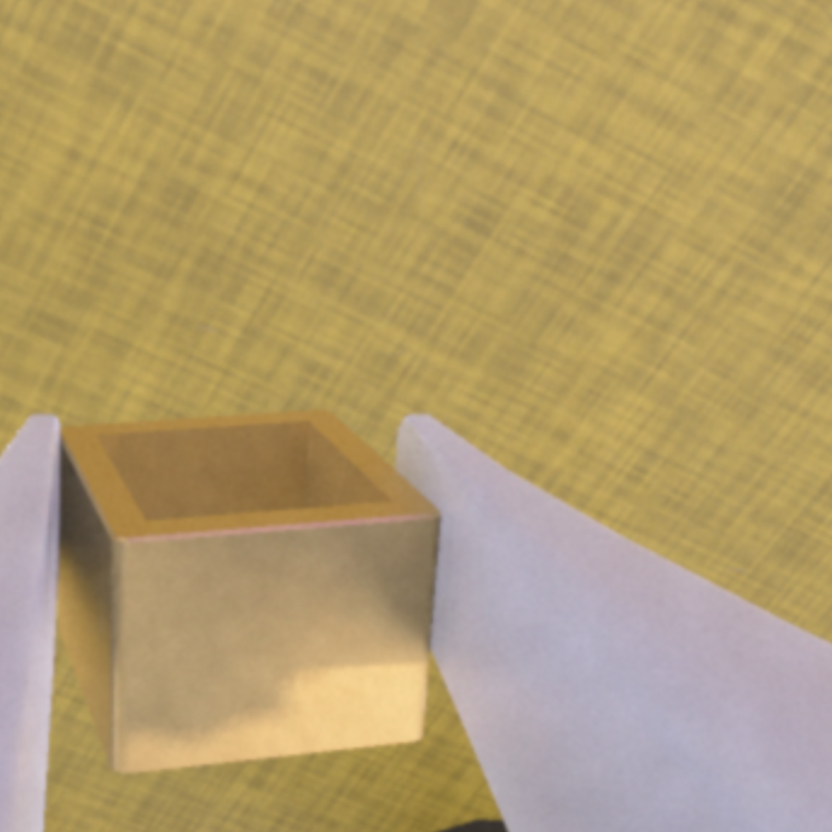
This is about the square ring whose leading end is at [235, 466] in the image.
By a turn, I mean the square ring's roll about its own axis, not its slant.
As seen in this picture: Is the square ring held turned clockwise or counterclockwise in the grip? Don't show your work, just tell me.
counterclockwise
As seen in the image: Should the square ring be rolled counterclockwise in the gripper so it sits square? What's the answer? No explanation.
no
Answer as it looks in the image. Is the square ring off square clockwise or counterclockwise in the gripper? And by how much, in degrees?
counterclockwise, 11 deg
